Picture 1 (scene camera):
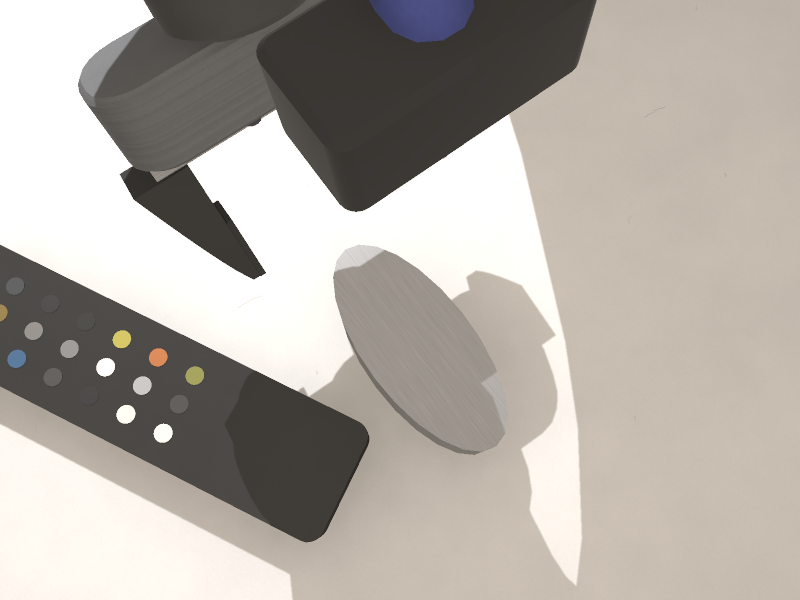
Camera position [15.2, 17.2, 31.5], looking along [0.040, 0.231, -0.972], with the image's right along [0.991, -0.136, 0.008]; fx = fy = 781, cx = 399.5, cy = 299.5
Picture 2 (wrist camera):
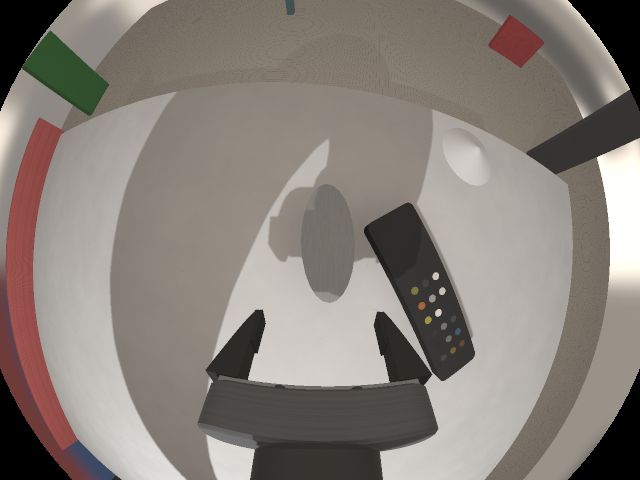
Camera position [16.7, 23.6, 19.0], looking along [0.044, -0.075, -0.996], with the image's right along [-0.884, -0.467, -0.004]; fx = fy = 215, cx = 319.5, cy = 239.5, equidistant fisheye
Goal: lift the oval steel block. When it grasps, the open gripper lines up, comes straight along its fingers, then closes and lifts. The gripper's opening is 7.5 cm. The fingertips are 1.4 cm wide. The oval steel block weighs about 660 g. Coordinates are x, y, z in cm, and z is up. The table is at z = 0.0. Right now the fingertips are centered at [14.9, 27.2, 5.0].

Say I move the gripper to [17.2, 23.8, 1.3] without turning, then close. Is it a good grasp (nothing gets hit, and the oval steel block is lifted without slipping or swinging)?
Yes.
